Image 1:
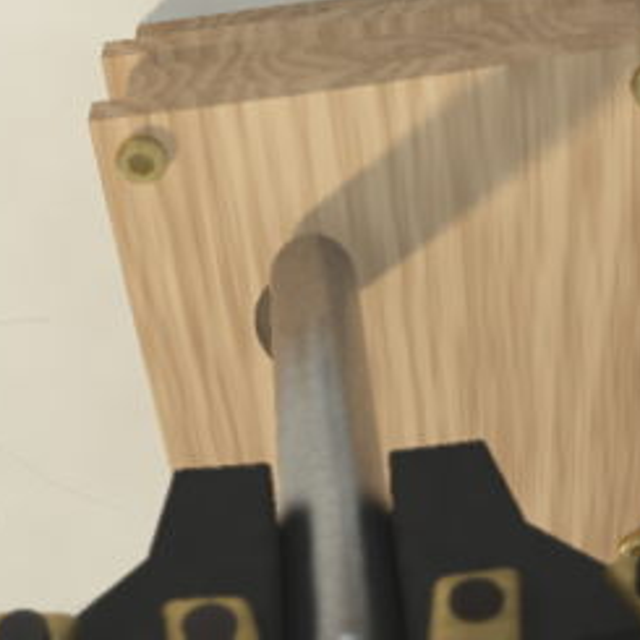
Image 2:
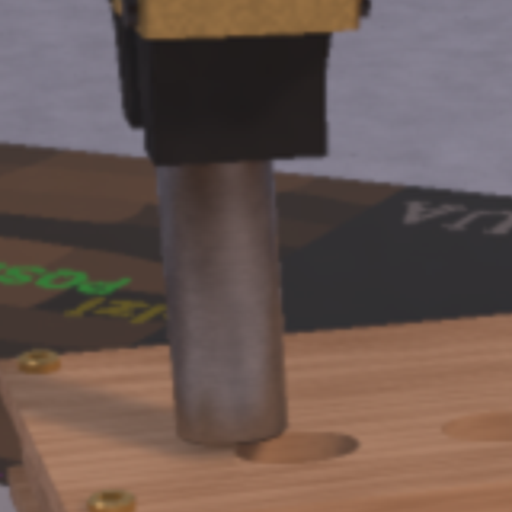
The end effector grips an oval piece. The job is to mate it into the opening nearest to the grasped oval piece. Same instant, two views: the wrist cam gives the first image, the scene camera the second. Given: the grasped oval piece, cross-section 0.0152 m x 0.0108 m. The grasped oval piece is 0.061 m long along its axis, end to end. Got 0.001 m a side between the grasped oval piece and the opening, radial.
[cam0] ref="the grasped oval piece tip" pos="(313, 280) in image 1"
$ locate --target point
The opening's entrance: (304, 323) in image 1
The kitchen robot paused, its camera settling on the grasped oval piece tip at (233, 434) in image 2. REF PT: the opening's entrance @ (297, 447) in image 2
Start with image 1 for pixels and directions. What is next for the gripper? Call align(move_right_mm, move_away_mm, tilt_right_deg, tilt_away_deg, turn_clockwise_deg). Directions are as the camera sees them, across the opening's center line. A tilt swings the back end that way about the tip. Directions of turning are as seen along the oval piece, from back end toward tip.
align(-1.5, 8.4, 0, 0, -2)
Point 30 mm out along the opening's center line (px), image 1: (317, 489)
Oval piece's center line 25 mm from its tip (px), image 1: (325, 416)
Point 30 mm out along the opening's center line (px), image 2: (285, 233)
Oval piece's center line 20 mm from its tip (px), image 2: (223, 291)
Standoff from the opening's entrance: 2 mm
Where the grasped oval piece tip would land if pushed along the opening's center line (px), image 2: (234, 449)
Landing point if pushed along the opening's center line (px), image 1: (312, 269)
